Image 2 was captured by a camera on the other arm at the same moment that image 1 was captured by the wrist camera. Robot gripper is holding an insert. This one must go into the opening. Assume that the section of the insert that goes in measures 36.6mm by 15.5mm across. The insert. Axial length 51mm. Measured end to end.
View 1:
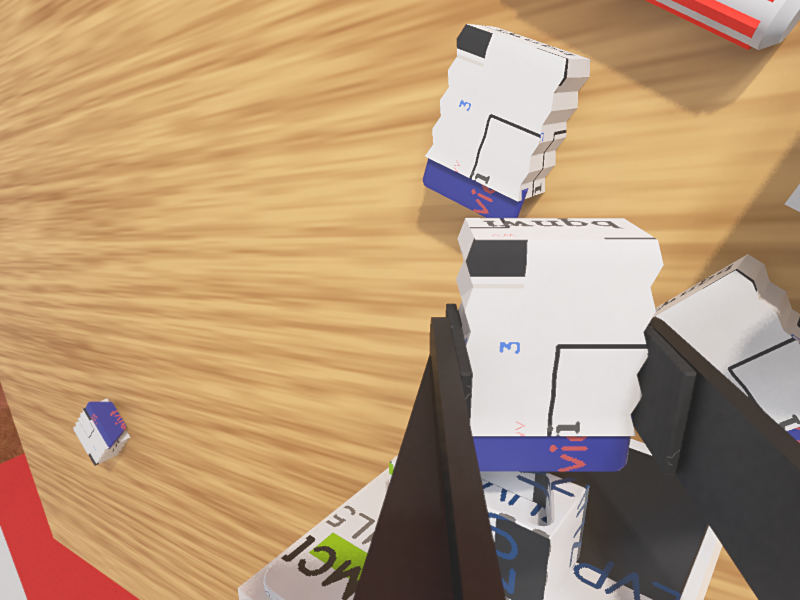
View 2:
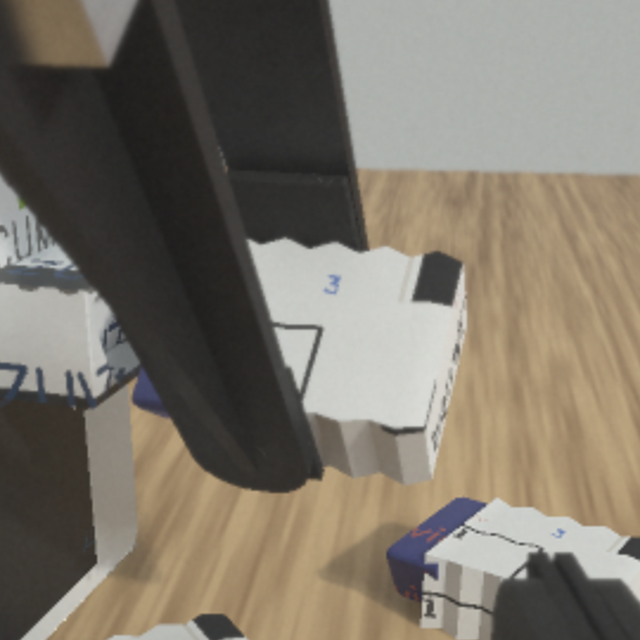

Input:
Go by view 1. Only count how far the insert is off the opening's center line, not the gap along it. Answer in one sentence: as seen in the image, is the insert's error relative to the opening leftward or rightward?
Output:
Its error is rightward.

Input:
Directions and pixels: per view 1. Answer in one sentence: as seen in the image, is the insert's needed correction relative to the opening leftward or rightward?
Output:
Its needed correction is leftward.

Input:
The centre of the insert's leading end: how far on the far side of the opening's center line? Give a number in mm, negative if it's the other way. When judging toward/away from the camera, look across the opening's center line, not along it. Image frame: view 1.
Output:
-4.9

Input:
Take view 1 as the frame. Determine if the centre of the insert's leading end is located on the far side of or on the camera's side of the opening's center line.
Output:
Camera's side

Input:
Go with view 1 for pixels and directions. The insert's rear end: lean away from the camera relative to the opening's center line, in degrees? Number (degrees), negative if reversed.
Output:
+1

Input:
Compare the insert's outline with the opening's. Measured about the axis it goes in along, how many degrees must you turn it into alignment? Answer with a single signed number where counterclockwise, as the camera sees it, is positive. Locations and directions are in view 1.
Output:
-37 degrees

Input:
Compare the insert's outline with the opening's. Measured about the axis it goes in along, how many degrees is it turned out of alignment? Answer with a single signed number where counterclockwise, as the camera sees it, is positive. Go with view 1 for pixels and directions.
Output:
+37 degrees
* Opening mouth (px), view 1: (486, 472)
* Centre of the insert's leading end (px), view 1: (533, 451)
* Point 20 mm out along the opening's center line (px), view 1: (490, 400)
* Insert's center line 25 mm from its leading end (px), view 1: (543, 349)
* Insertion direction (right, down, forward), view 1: [0.00, 0.93, 0.36]
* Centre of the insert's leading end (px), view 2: (170, 341)
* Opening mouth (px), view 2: (141, 319)
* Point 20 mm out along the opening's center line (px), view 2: (238, 328)
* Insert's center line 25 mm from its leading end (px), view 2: (301, 355)
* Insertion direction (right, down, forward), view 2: [-0.95, -0.14, 0.28]
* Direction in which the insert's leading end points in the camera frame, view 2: [-0.95, -0.15, 0.27]
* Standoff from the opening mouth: 11.1 mm
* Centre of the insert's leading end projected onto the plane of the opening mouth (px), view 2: (115, 335)
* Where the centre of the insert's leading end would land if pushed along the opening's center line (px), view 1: (529, 491)
